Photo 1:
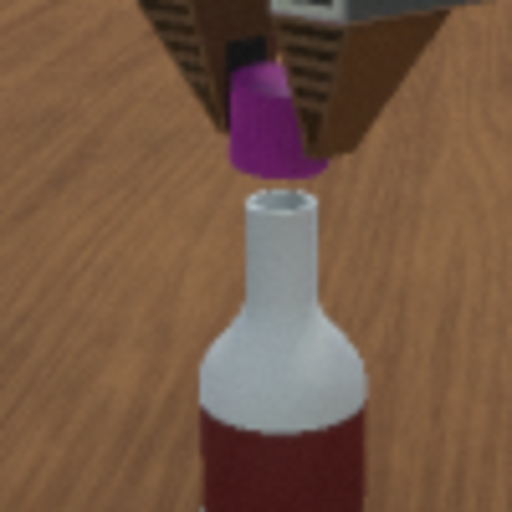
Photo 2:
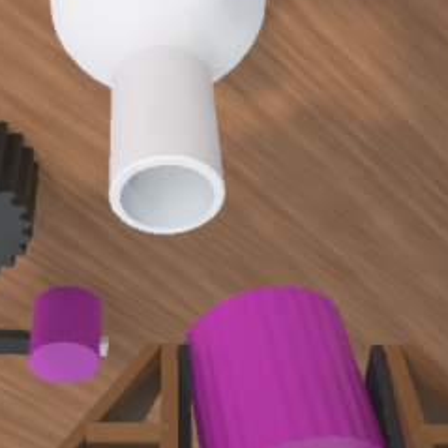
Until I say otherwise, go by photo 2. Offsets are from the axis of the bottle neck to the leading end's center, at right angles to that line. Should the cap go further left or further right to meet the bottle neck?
left
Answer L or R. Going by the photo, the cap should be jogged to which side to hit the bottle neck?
L
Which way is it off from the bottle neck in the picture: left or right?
Right
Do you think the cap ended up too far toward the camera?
No
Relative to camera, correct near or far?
Near
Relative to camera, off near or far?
Far
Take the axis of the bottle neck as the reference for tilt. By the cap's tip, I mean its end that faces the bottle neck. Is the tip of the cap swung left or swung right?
It's swung left.
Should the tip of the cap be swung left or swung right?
It should be swung right.
